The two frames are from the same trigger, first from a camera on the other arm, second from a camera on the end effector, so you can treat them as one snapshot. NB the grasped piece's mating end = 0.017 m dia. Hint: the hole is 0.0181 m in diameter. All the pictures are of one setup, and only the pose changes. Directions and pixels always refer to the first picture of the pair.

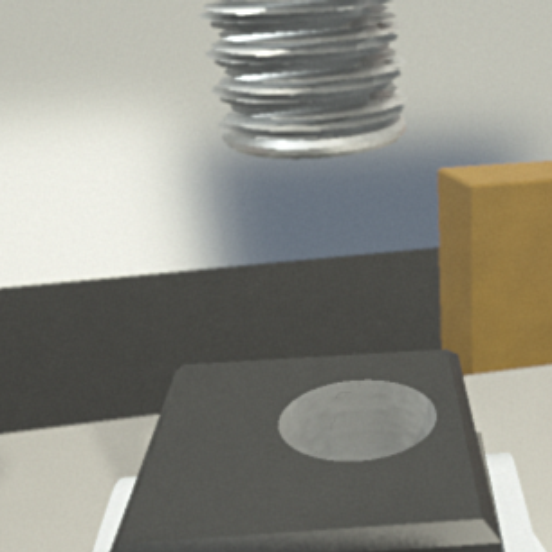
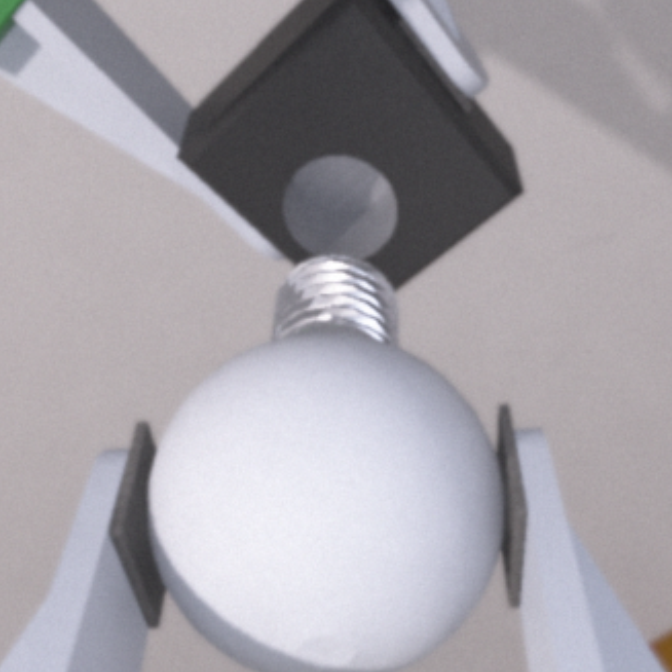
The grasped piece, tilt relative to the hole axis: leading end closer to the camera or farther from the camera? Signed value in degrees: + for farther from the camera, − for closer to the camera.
0
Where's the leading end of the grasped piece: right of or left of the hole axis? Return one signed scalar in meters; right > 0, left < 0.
-0.0013
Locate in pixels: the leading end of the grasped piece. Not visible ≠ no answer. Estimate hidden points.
(315, 136)
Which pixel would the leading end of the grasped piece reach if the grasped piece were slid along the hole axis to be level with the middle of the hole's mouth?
(346, 423)

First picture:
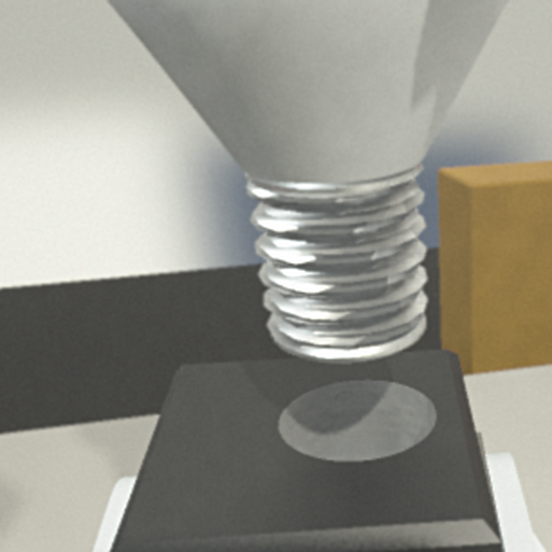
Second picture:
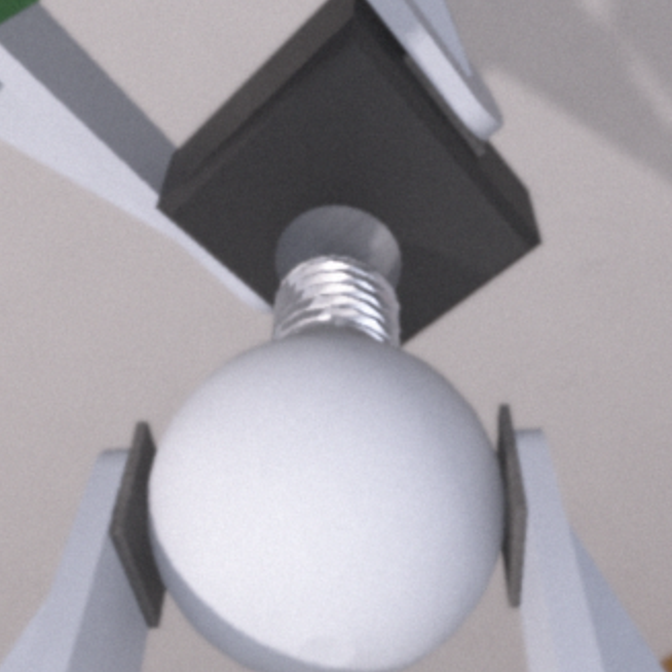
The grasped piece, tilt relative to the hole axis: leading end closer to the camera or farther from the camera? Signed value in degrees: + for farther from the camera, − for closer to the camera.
0
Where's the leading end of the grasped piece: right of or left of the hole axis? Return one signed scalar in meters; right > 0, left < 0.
0.0000
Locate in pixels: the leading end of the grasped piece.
(349, 330)
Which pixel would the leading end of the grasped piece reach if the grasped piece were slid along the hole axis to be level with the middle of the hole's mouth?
(357, 417)

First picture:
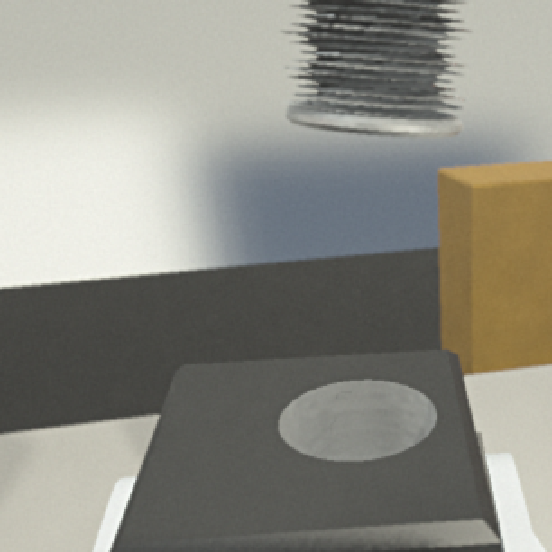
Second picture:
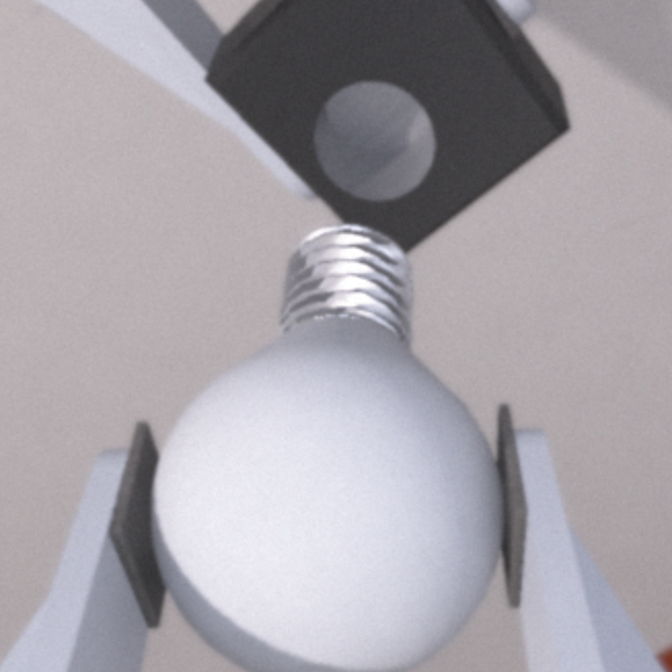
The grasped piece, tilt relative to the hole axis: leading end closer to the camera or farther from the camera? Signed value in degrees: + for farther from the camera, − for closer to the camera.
-7
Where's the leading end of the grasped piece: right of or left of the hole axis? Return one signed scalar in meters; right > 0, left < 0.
0.0041
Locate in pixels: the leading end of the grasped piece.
(374, 127)
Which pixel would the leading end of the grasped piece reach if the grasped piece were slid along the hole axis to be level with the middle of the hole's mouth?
(392, 408)

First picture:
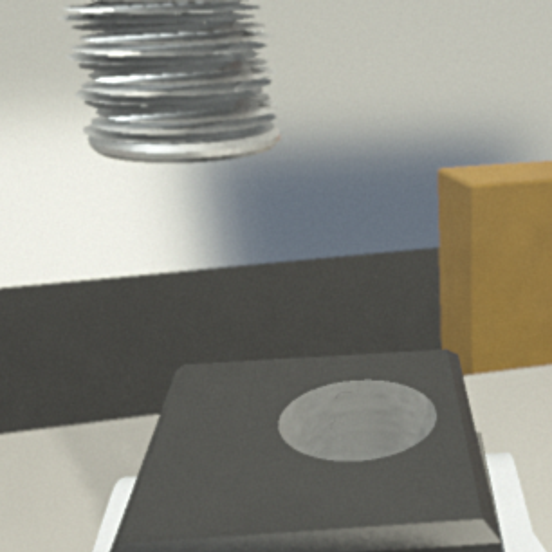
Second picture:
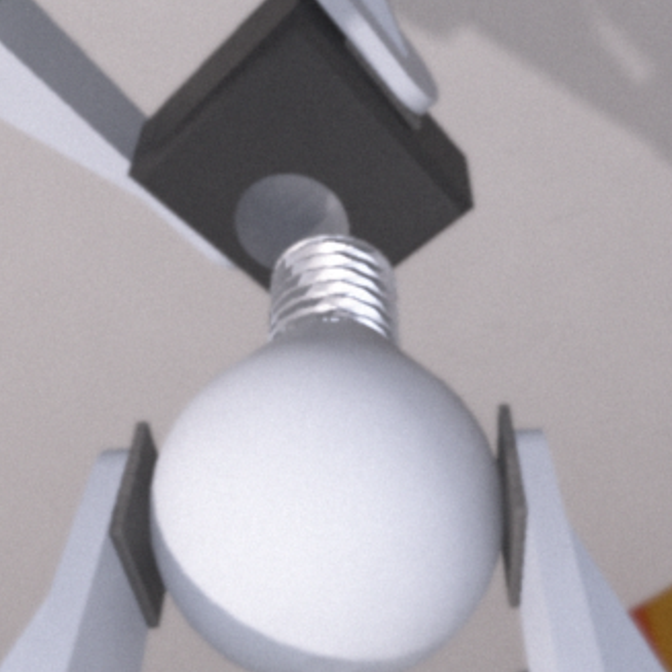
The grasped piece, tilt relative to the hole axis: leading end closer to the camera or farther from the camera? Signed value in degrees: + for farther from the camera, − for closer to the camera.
-2
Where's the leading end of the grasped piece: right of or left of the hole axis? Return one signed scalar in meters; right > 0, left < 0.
-0.0127
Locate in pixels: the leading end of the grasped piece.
(187, 145)
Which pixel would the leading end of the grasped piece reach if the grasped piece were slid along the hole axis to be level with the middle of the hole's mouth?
(246, 434)

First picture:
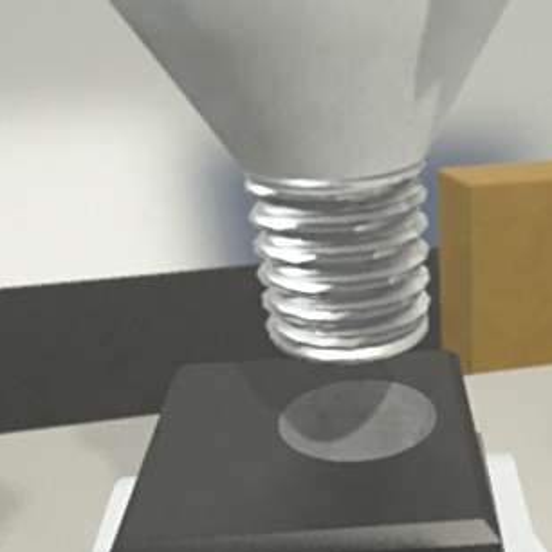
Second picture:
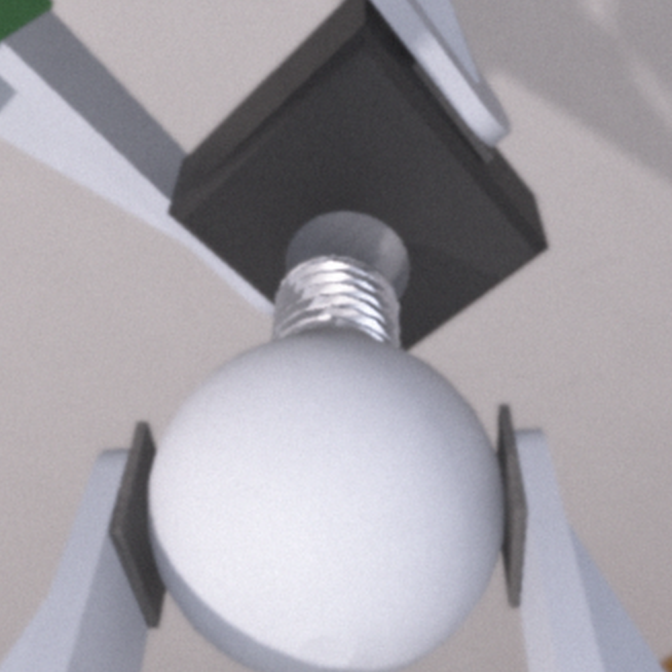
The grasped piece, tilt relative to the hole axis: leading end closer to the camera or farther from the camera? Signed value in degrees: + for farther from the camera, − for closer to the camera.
0
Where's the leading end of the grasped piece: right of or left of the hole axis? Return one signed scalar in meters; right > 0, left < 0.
0.0001
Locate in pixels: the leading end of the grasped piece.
(350, 330)
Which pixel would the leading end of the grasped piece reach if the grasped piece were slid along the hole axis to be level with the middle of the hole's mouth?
(359, 425)

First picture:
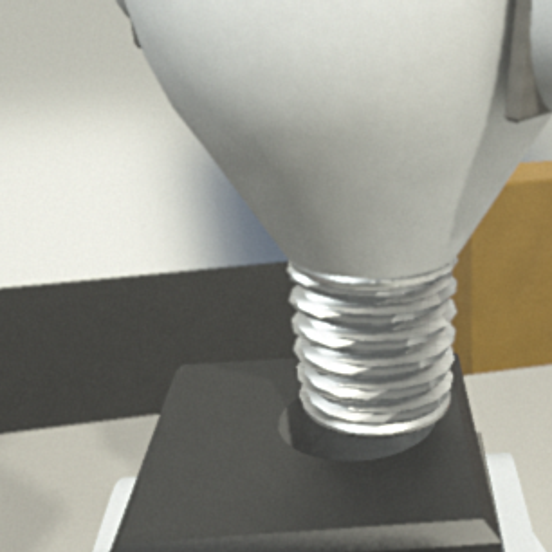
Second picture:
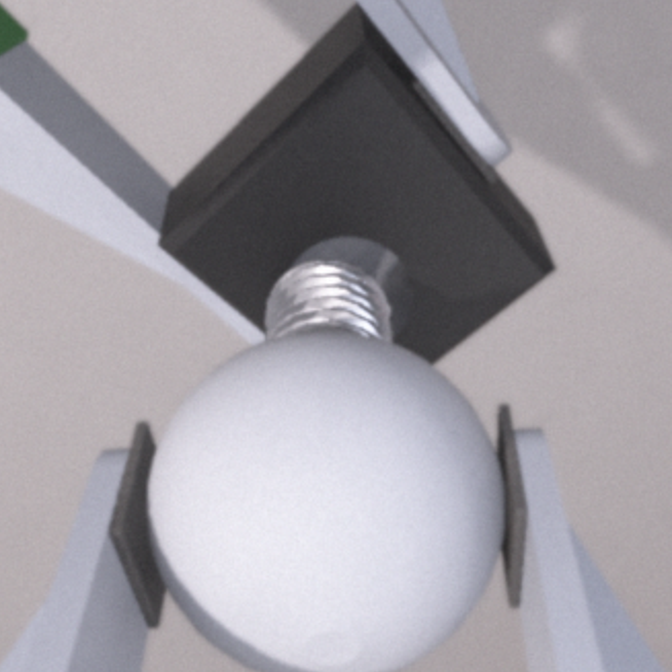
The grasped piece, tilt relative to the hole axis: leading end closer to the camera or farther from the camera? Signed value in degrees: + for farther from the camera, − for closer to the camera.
0
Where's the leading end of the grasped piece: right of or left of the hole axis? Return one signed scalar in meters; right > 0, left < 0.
0.0023
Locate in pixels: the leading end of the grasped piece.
(376, 401)
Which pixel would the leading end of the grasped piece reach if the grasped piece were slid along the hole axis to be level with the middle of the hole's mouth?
(378, 424)
